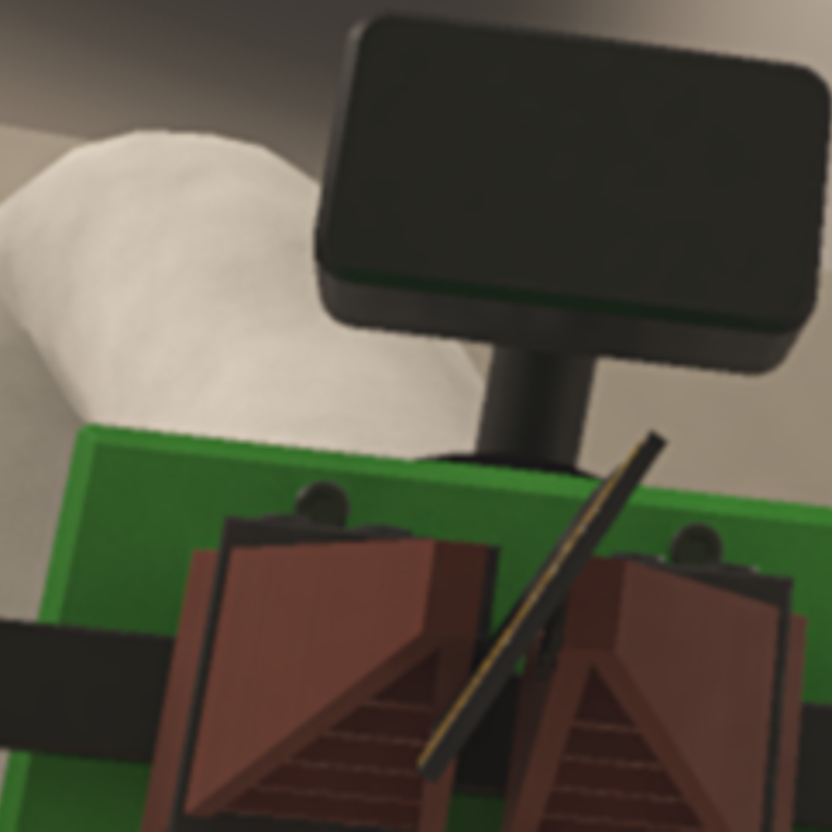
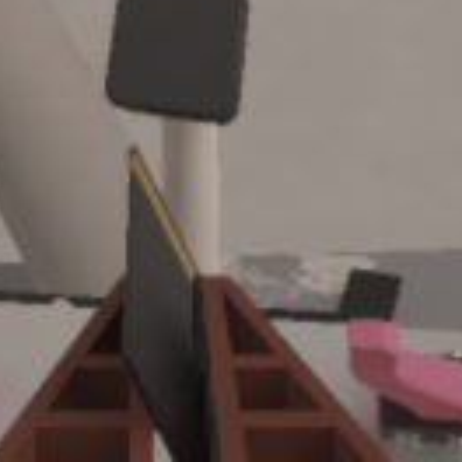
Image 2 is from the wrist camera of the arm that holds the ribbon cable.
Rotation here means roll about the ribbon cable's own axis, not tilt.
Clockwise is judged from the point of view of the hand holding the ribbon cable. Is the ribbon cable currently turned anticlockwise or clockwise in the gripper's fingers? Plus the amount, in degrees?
28° anticlockwise
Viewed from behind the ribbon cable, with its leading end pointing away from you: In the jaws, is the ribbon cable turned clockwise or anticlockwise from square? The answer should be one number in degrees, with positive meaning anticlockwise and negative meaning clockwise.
28
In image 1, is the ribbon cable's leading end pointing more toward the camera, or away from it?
Toward
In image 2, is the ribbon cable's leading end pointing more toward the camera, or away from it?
Away
